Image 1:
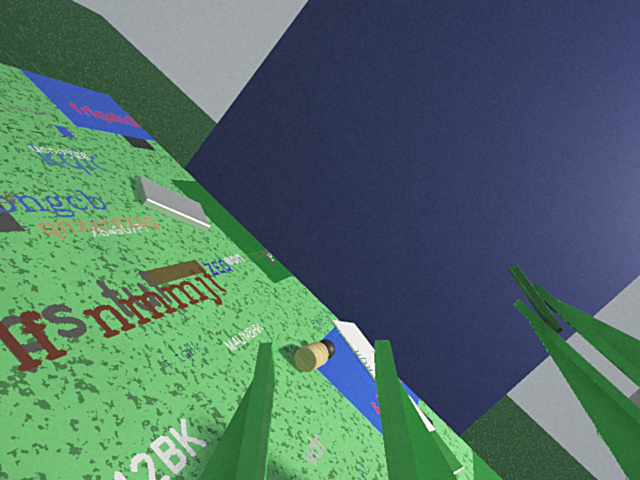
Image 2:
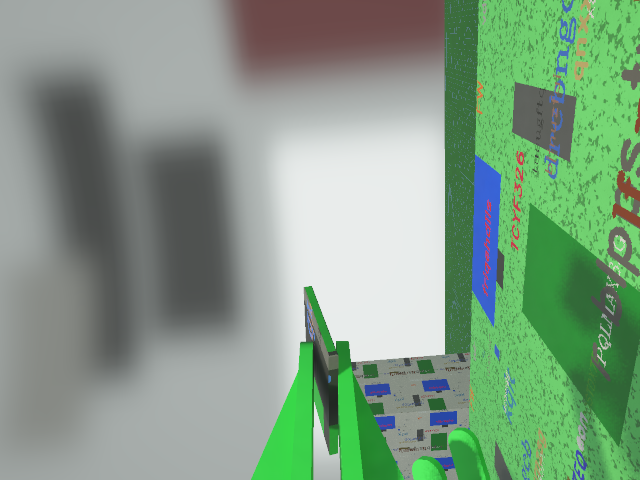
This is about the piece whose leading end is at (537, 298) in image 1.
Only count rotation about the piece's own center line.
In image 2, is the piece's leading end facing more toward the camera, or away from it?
away

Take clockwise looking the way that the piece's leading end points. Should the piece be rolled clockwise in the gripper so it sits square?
yes

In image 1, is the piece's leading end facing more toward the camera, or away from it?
toward

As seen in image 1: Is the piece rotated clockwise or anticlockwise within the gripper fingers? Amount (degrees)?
clockwise, 13 deg
